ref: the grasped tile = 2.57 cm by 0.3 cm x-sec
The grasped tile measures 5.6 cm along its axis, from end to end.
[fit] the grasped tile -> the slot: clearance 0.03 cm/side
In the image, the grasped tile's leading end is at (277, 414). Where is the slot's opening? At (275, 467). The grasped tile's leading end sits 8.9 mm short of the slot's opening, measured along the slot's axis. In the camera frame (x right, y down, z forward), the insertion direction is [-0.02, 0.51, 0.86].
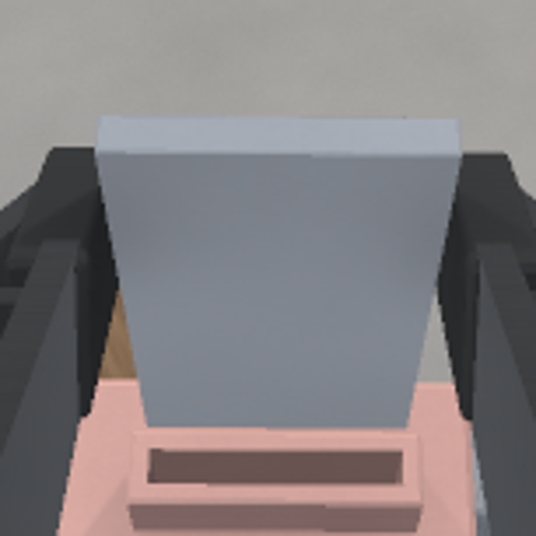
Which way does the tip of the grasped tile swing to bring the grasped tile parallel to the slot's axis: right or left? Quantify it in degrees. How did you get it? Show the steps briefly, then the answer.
Tip at (277, 414)
50 mm back along its center line: (278, 176)
If it were straight, that would be at (279, 177)
The difference has a component of 0.9 px left
At about 13.6 px/mm, that's 0.9 / 13.6 = 0.1 mm
Its back end leans asin(0.1 / 50) = 0° that way
=> 0 deg
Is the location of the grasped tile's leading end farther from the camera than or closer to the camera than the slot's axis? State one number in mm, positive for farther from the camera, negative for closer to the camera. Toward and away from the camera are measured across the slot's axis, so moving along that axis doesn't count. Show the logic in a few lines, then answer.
Tip at (277, 414), slot at (275, 467)
Gap along the axis ≈ 8.9 mm
Pushed straight in, it lands at (276, 444)
Its miss has a component of 23.1 px farther from the camera
Scale that way ≈ 9.35 px/mm
Offset = 23.1 / 9.35 = 2.5 mm
=> +2.5
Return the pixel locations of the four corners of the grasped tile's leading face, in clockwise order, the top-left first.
(148, 398), (405, 400), (406, 429), (146, 428)
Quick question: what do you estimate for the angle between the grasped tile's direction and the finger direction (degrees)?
49
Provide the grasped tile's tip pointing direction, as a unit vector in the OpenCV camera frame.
[-0.02, 0.51, 0.86]
